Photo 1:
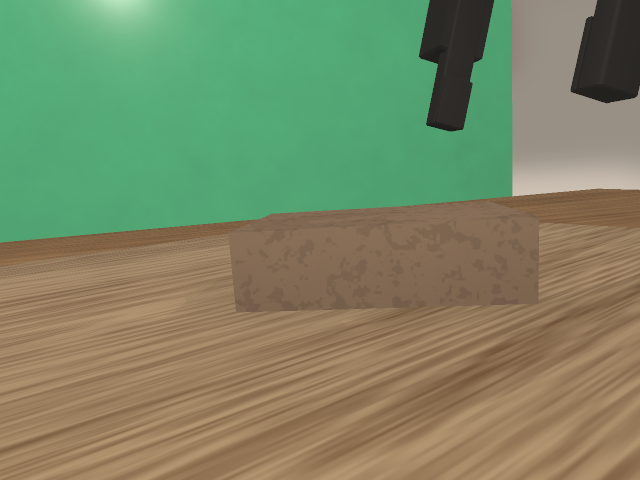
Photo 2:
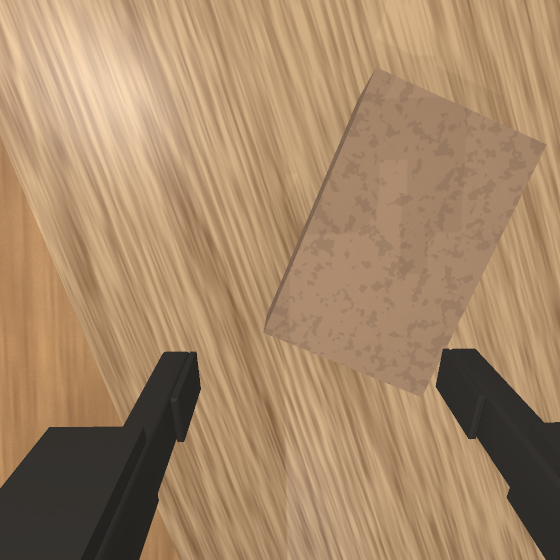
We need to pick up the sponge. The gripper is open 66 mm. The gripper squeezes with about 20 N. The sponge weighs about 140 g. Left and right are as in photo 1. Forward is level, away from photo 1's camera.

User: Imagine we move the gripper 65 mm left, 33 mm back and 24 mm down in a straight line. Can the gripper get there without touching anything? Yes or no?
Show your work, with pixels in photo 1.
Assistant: Path of the gripper's tip: (504, 115) to (313, 210)
Height above the table: 60 mm to 36 mm
Nothing is in the way.
Answer: Yes
